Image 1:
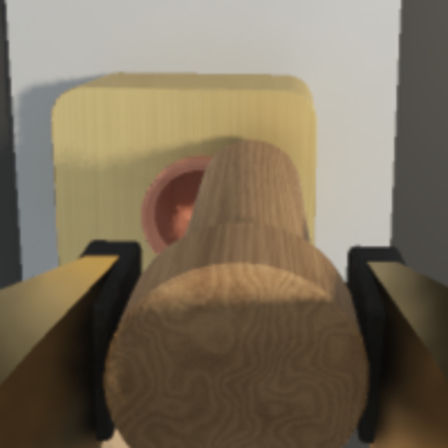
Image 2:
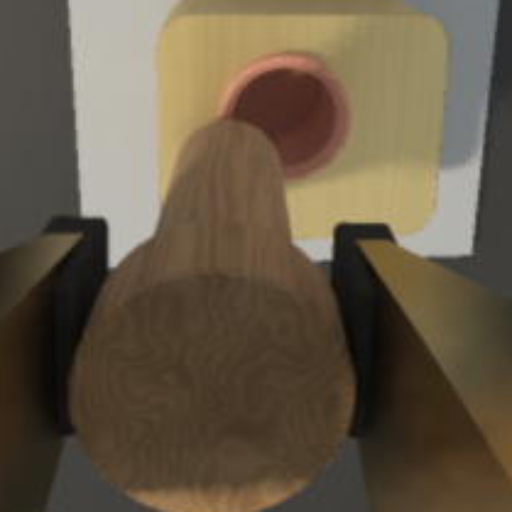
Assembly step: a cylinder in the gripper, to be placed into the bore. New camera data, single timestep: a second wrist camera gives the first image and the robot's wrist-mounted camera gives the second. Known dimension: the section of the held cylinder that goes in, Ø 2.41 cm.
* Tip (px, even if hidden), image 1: (251, 183)
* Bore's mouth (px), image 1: (200, 218)
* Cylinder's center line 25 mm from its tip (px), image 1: (248, 229)
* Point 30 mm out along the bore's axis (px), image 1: (174, 279)
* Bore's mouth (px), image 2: (285, 121)
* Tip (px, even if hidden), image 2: (228, 167)
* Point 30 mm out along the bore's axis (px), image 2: (305, 181)
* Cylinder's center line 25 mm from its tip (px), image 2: (224, 220)
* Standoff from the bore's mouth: 0.2 cm
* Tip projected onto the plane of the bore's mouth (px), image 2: (228, 164)
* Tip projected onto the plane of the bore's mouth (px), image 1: (252, 181)
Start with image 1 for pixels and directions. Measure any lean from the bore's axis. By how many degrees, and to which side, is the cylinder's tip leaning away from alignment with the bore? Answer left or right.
3 degrees, left
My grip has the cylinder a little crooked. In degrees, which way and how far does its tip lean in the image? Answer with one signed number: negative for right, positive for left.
3°
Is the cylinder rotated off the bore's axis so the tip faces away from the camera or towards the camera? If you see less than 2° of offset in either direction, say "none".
none
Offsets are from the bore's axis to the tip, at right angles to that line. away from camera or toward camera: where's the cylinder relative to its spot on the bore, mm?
toward camera, 14 mm
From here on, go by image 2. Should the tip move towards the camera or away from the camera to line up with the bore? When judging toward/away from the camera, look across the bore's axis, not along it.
Towards
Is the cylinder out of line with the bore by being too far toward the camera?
No
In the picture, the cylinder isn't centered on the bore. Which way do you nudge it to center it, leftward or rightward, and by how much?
Rightward, 15 mm
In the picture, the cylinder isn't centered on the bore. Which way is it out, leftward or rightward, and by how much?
Leftward, 15 mm
